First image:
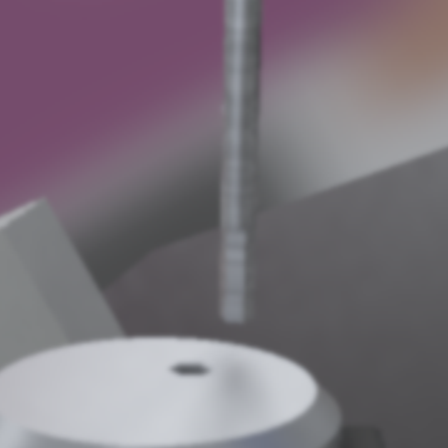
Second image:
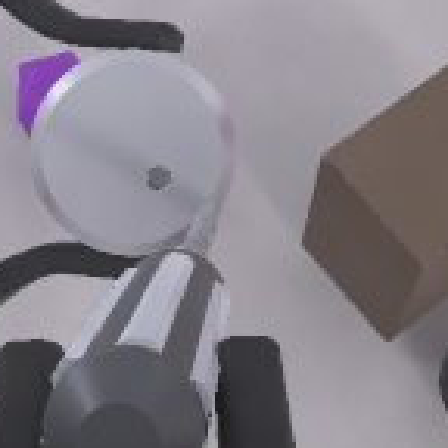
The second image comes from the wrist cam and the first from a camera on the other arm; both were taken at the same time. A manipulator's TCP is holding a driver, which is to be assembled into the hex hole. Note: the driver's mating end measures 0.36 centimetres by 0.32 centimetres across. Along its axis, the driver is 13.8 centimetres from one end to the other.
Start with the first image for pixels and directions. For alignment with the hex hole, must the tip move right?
no

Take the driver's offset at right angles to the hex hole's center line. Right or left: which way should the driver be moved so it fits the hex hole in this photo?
left

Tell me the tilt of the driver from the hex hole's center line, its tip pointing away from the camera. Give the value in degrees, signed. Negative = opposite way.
2

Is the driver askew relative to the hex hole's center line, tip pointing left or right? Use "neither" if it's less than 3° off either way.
neither

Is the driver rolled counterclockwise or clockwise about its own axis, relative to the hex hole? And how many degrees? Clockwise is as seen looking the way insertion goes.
Hard to tell from this view: probably between 40° clockwise and 6° clockwise. I'd look again from closer, or from another side.

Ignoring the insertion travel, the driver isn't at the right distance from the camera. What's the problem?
It's too far from the camera.

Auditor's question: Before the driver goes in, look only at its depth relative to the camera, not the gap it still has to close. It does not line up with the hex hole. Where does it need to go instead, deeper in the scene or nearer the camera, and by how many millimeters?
Nearer the camera, 9.2 mm
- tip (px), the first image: (236, 318)
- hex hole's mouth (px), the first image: (191, 368)
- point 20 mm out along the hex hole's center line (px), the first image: (191, 165)
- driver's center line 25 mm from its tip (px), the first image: (242, 79)
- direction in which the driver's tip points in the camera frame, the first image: [-0.01, 0.96, 0.26]
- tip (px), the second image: (209, 212)
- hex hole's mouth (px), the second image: (158, 178)
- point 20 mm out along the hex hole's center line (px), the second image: (153, 188)
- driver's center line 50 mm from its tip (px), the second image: (193, 255)
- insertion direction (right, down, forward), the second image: [0.06, -0.04, 1.00]
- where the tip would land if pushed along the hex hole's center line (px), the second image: (209, 211)
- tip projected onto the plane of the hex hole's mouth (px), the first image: (236, 342)
